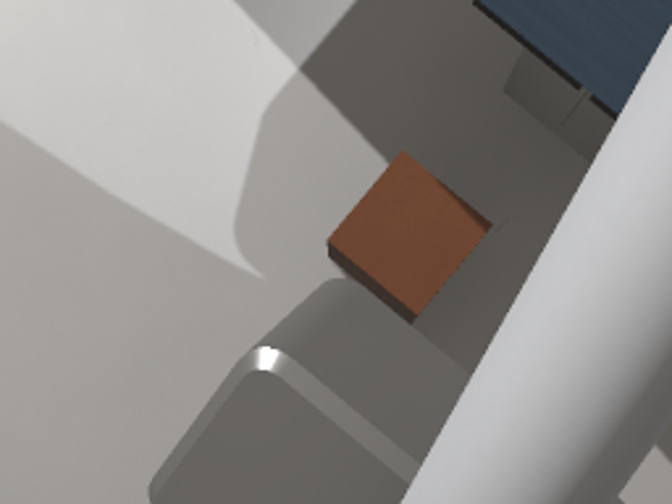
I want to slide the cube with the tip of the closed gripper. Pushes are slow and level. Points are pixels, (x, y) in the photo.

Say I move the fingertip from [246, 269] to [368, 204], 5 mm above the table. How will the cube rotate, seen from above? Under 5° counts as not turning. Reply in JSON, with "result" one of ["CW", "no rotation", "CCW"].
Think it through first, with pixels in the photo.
In the photo, it goes mostly right.
The center of mass is at [406, 241]. Projected to the push's height, it's at [404, 247].
The push's line passes above the center of mass.
Pushing right, above the center of mass, turns it clockwise.
Answer: {"result": "CW"}
